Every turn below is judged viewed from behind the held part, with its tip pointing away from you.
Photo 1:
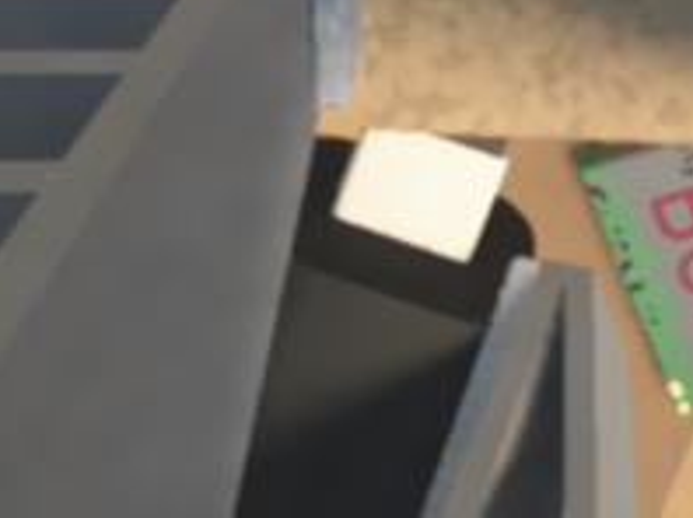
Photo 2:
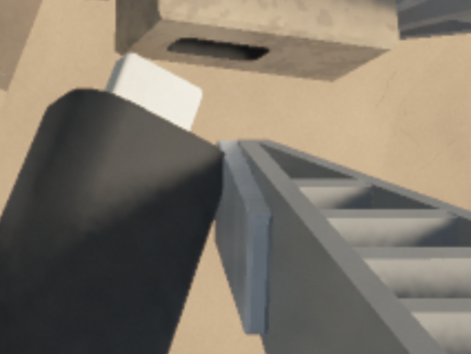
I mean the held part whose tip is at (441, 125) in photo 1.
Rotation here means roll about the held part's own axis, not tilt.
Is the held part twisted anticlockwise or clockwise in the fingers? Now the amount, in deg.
clockwise, 21.8°

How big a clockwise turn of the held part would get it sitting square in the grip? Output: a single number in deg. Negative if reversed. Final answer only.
-21.8
